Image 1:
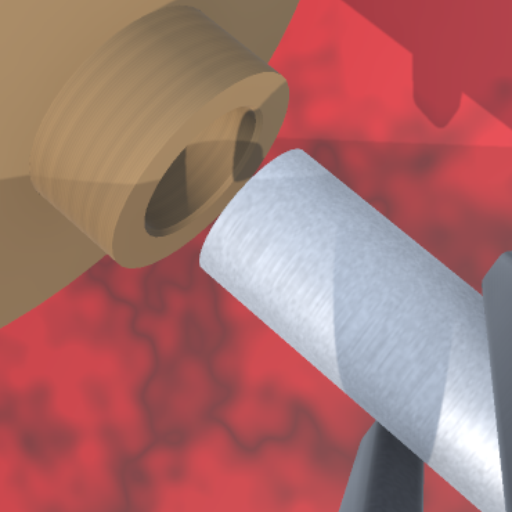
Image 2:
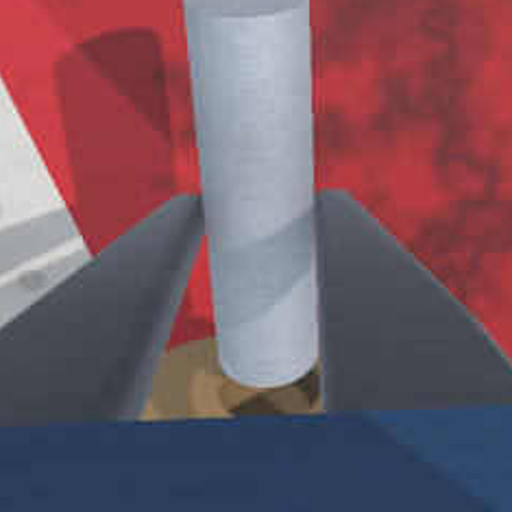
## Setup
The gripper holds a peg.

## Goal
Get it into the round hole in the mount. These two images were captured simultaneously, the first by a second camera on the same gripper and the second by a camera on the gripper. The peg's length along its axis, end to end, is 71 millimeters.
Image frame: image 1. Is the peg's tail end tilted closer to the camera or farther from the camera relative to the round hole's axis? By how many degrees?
0 degrees

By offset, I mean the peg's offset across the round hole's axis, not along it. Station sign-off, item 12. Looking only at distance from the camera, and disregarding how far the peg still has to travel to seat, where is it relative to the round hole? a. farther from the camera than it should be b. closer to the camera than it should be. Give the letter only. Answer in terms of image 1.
a

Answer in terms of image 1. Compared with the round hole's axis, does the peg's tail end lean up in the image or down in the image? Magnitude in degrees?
0 degrees
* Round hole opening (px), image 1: (205, 171)
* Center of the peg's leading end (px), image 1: (254, 210)
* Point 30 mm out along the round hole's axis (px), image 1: (393, 329)
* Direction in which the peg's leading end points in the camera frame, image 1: [-0.77, -0.60, 0.22]
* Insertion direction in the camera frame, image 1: [-0.77, -0.60, 0.23]
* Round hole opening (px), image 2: (269, 384)
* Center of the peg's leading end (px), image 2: (268, 351)
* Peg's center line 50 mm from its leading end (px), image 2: (253, 117)
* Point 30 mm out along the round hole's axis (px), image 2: (261, 259)
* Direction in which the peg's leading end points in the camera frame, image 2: [0.01, 0.86, 0.51]
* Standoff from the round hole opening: 0.0076 m
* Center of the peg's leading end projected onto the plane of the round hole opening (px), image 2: (270, 380)
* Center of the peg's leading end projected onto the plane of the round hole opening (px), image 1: (209, 172)

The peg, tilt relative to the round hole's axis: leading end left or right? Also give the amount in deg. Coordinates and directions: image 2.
0 degrees
